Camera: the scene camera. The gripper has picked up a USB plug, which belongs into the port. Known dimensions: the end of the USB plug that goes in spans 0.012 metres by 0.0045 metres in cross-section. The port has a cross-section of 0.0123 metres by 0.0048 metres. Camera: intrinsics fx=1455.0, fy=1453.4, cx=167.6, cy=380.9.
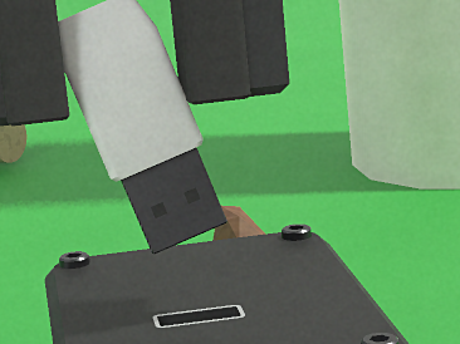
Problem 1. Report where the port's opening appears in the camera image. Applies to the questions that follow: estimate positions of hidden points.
(198, 316)

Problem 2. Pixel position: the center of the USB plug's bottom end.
(189, 237)

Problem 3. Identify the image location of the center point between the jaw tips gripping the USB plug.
(126, 109)

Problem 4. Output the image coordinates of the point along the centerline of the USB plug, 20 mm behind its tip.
(136, 111)

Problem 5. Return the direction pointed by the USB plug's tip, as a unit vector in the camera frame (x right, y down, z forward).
[0.39, 0.90, 0.19]

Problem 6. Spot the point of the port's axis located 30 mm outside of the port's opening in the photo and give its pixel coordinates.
(180, 119)

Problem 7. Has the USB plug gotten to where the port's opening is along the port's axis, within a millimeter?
no

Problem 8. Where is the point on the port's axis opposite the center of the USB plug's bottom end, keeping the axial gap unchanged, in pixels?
(191, 240)

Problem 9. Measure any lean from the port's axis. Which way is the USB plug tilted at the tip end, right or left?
Right

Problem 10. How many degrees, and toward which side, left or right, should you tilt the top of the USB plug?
18 degrees, right

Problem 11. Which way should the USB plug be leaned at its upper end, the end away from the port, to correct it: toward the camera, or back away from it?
Toward the camera

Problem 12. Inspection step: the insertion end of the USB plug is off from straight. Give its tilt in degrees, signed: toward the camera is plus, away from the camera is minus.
10°

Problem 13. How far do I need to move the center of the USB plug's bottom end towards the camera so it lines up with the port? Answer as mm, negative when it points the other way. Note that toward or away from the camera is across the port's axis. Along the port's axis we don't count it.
+2

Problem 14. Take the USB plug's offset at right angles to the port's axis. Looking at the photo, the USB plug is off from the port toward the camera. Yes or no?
No
